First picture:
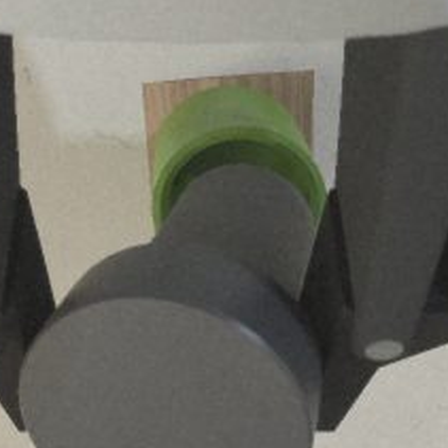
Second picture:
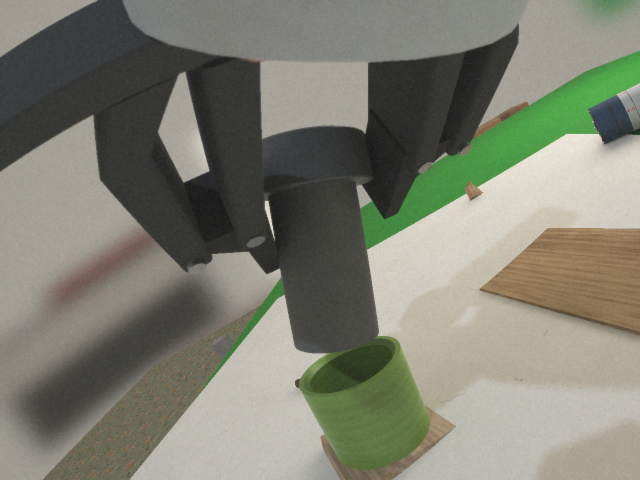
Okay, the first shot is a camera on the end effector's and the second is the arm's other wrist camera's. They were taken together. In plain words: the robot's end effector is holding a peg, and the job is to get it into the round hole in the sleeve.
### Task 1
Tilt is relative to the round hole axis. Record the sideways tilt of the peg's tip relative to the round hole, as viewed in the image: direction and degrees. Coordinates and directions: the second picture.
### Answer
Left, 14°

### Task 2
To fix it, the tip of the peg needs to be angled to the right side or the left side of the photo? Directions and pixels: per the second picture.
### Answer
It needs to be angled to the right side.

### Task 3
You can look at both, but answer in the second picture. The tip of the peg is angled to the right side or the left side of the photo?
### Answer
It is angled to the left side.
